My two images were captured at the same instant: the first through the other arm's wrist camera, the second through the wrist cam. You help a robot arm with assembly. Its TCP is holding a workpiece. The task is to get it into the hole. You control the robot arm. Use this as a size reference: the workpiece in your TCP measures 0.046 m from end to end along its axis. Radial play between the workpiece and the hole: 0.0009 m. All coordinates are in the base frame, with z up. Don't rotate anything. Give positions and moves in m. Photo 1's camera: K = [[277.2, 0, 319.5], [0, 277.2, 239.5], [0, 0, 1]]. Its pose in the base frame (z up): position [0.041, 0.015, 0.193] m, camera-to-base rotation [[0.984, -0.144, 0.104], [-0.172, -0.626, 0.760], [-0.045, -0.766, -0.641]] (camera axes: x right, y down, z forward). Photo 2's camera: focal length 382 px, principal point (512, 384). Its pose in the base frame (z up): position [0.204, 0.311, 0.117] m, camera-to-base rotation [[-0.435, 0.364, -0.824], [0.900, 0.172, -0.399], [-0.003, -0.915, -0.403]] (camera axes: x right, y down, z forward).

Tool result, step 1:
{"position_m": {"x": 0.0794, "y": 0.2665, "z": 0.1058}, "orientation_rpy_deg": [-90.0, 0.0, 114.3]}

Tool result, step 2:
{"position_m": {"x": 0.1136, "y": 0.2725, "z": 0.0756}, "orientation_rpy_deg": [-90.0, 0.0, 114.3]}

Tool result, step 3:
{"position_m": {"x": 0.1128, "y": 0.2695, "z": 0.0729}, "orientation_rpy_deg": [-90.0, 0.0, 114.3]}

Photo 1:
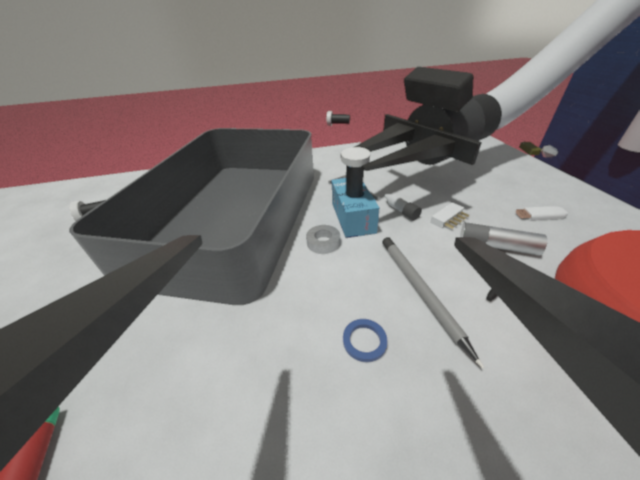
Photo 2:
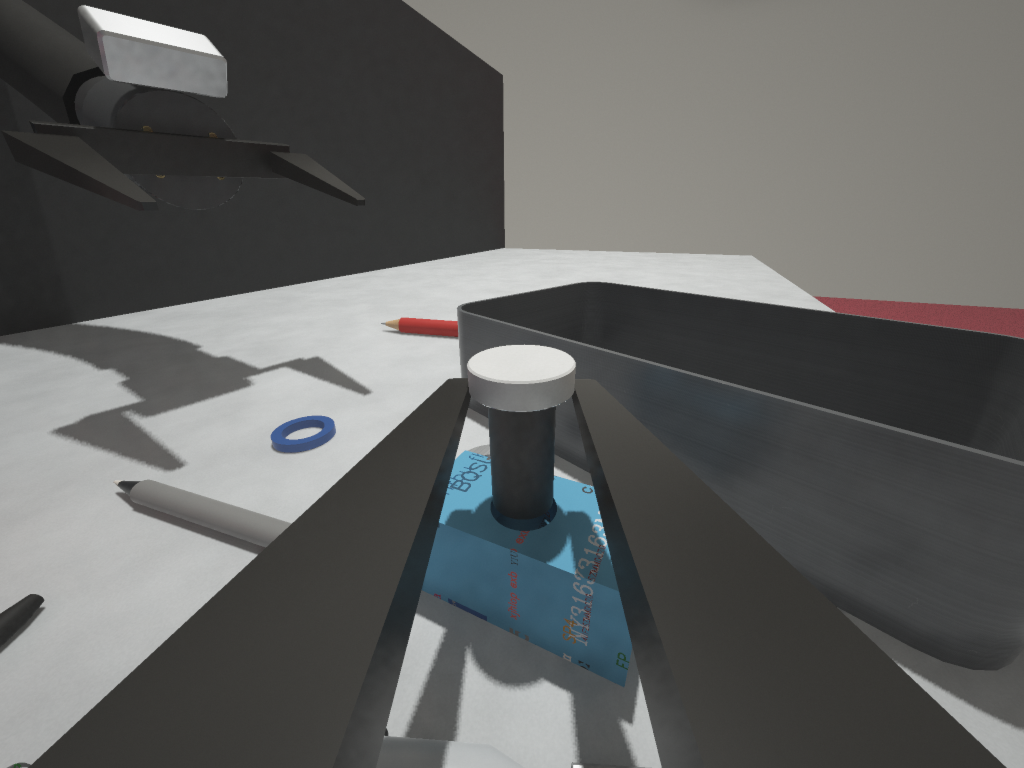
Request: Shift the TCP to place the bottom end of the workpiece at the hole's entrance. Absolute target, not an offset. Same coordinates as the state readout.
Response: {"x": 0.1144, "y": 0.2705, "z": 0.0713}
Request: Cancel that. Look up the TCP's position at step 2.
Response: {"x": 0.1136, "y": 0.2725, "z": 0.0756}
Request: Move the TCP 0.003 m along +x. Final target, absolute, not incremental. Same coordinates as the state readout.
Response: {"x": 0.1158, "y": 0.2695, "z": 0.0729}
